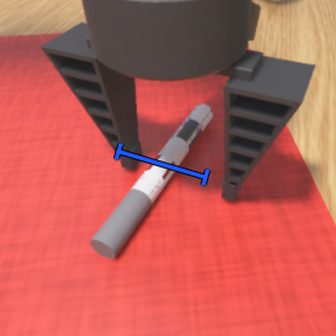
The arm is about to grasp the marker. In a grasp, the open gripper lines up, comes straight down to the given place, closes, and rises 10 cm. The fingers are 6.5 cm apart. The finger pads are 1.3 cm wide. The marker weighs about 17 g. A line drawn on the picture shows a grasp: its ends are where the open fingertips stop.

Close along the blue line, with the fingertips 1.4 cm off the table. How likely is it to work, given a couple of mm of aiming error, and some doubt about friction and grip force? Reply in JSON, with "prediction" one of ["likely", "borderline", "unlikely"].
{"prediction": "unlikely"}
